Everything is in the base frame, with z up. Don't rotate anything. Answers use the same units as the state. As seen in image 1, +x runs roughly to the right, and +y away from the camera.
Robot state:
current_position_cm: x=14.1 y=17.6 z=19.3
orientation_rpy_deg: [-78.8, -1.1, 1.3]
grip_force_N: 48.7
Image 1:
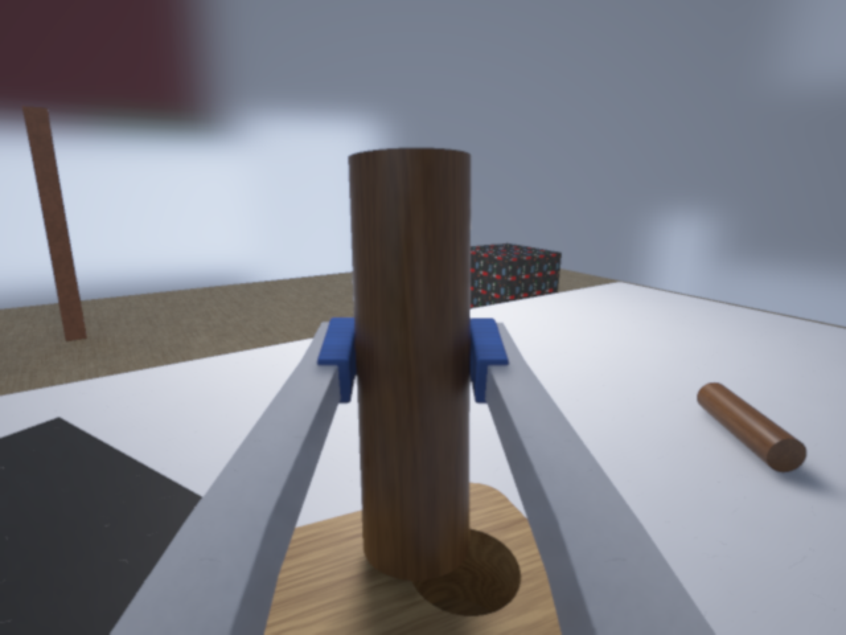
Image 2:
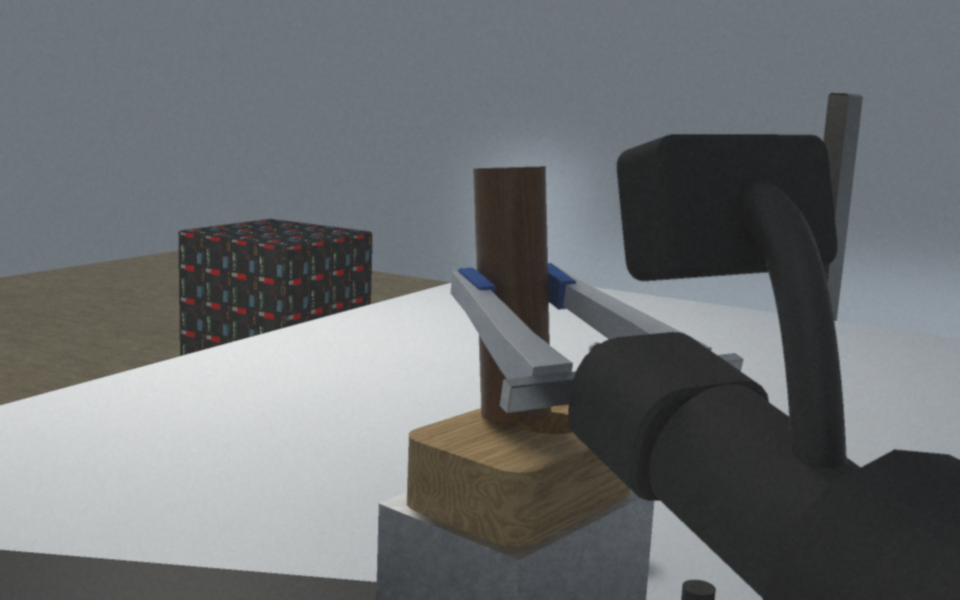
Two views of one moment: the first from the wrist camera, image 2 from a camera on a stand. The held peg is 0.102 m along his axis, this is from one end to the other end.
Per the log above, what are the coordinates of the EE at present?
x=14.1 y=17.6 z=19.3
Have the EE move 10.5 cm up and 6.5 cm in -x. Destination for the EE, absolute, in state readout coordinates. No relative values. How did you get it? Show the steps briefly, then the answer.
Now at x=14.1 y=17.6 z=19.3
Move by x=-6.5 y=0.0 z=10.5
x: 14.1 - 6.5 = 7.6
y: 17.6 + 0.0 = 17.6
z: 19.3 + 10.5 = 29.8
Answer: x=7.6 y=17.6 z=29.8
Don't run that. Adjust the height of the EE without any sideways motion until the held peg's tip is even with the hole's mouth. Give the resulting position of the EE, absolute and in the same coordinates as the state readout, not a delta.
x=14.1 y=17.6 z=19.0
